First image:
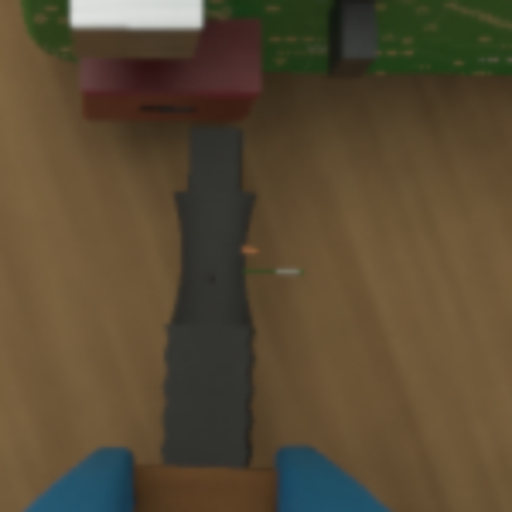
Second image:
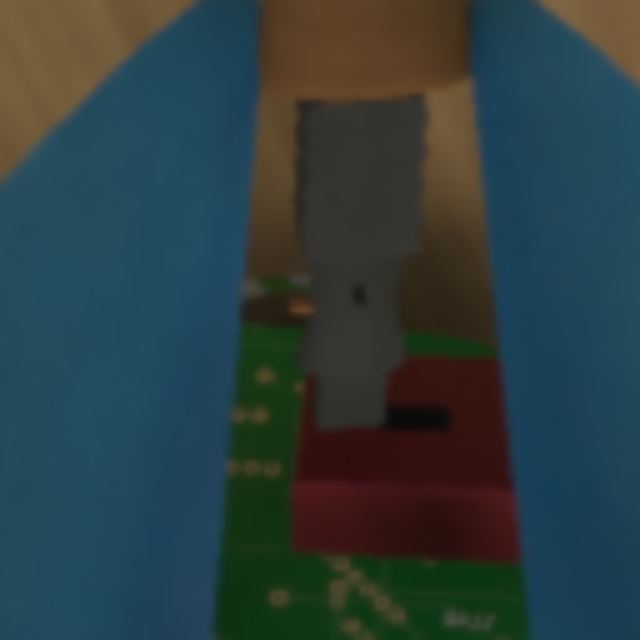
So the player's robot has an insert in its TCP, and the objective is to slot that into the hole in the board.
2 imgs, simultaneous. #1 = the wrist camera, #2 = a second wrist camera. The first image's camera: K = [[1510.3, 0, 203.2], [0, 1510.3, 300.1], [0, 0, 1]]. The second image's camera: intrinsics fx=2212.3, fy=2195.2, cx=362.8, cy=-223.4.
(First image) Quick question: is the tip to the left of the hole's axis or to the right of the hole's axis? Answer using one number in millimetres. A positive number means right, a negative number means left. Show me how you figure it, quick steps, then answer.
Tip at (216, 129), hole at (167, 109)
Gap along the axis ≈ 2.3 mm
Pushed straight in, it lands at (216, 104)
Its miss has a component of 48.8 px right
Scale that way ≈ 11.03 px/mm
Offset = 48.8 / 11.03 = 4.4 mm
Final answer: 4.4

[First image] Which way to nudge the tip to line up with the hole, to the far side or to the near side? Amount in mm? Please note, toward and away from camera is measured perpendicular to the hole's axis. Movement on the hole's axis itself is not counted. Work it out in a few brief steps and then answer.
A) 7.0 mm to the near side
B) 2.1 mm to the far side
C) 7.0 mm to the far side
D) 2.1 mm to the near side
The first image: tip at (216, 129), hole at (167, 109)
The second image: tip at (348, 417), hole at (413, 417)
Let g be the gap along the axis, d the offset away from the first image's camera, and s the offset to the right in the first image
s ≈ 4.4 mm
In the first image it looks 1.8 mm out along the axis: 0.98 g + 0.19 d = 1.8
In the second image it looks -0.1 mm out along the axis: 0.68 g + 0.73 d - 0.02 s = -0.1
Solving: g = 2.2 mm, d = -2.1 mm
Final answer: B

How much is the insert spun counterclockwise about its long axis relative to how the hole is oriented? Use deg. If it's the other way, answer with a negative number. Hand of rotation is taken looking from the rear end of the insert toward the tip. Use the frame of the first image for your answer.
11

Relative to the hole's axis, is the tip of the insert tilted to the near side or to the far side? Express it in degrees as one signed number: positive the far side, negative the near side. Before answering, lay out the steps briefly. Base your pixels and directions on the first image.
If it were straight, the insert would be seen about 80° from end-on
It's seen about 79° from end-on
Its rear end leans 80 - 79 = 1° to the near side, so its tip points to the far side
Final answer: 1

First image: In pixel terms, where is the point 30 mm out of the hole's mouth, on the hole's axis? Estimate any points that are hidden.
(169, 439)

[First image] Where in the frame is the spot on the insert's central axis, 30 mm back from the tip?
(207, 465)

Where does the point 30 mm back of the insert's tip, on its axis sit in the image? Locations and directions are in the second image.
(362, 74)

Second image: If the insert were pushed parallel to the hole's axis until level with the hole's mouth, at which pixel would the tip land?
(349, 441)

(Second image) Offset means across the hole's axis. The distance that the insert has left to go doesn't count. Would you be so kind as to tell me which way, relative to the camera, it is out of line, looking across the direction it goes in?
Toward the camera

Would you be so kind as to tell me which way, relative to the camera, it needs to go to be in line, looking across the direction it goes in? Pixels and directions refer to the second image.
Away from the camera
